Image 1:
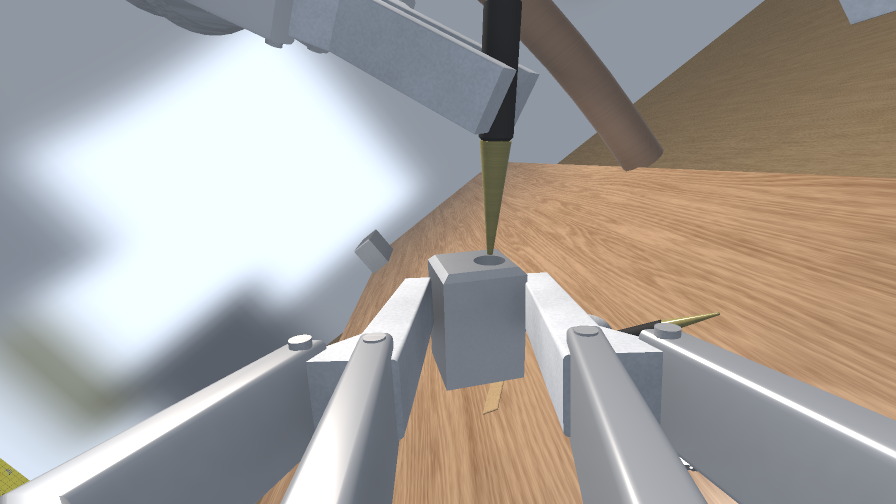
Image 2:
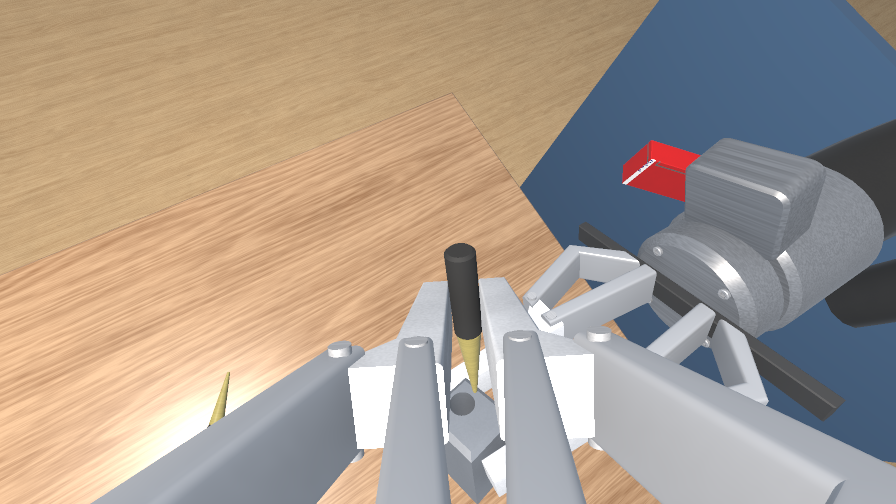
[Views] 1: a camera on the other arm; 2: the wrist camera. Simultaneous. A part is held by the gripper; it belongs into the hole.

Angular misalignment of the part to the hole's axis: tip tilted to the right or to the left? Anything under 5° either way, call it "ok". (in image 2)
ok
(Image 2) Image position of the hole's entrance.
(462, 403)
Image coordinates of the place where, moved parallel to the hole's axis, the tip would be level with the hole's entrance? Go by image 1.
(489, 266)
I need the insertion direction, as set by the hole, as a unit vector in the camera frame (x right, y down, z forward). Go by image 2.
[0.10, 0.79, 0.61]
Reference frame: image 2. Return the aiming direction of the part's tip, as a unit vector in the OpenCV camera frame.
[0.11, 0.82, 0.57]
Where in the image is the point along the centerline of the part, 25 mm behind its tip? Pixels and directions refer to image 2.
(470, 348)
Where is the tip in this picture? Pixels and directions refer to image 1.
(489, 253)
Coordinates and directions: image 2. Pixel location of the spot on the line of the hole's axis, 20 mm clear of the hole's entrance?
(457, 373)
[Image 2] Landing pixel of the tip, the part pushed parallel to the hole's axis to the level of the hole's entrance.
(475, 396)
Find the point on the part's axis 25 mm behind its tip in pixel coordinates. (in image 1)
(494, 172)
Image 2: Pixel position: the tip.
(475, 390)
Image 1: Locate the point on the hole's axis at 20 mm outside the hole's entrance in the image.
(489, 199)
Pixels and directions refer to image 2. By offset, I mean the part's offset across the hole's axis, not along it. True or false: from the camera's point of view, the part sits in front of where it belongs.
False
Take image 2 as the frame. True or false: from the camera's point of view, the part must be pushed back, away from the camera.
False
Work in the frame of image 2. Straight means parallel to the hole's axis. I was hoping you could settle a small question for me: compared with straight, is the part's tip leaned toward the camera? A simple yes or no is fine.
Yes
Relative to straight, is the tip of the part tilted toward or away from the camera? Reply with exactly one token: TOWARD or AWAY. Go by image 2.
TOWARD
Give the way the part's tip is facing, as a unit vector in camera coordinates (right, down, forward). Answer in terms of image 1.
[-0.02, 0.95, 0.32]
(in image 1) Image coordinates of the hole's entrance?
(489, 260)
